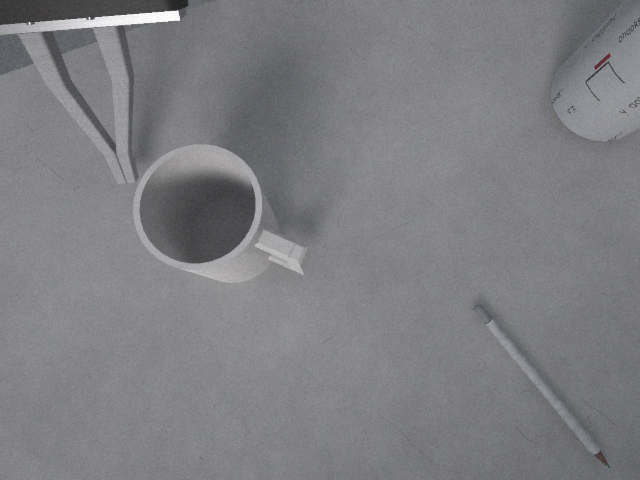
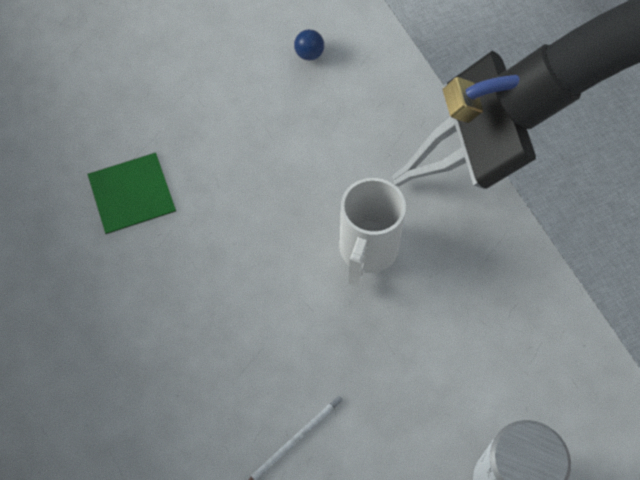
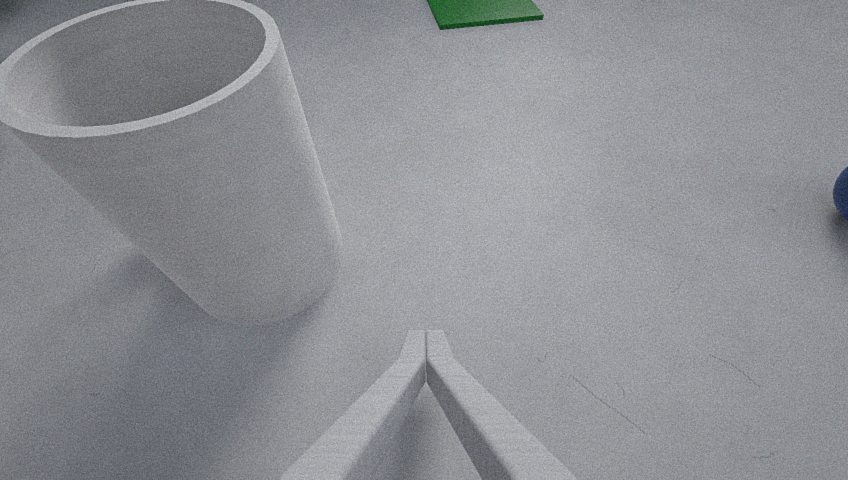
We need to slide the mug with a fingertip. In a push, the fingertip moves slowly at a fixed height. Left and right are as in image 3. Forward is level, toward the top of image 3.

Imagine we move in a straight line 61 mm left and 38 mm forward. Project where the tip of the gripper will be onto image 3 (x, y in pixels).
[281, 255]

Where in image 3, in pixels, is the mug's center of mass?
[218, 187]

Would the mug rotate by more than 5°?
No.

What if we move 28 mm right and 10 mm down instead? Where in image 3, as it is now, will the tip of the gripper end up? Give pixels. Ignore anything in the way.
[497, 351]

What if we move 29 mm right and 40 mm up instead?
[527, 288]

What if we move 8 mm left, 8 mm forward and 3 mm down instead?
[405, 325]

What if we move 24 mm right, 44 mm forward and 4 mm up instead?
[482, 237]

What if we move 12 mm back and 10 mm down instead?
[425, 383]
